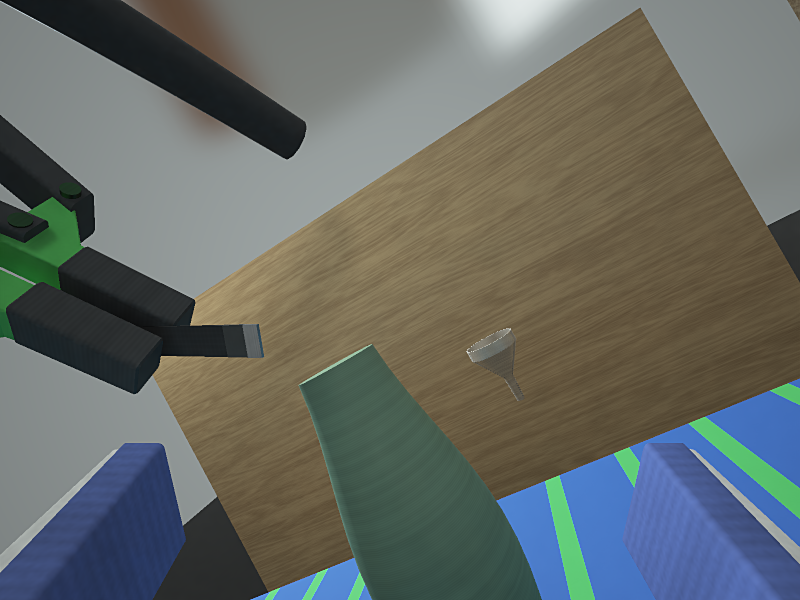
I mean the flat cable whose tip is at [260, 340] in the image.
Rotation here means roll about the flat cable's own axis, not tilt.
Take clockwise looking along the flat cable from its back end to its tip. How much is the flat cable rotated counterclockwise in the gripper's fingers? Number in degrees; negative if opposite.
32
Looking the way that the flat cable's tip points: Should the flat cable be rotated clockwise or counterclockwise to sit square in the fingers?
Clockwise
